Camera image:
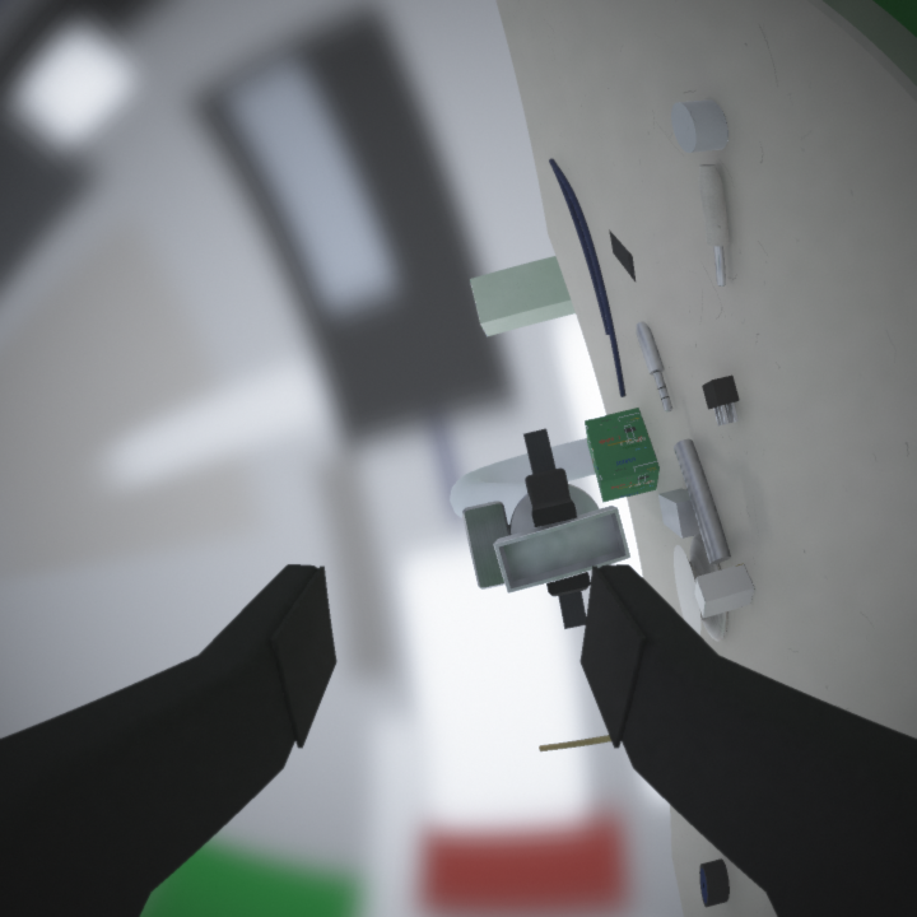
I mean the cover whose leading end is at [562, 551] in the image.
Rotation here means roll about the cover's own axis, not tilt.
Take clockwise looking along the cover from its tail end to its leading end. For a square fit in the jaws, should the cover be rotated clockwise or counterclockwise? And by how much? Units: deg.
Counterclockwise, 4 deg
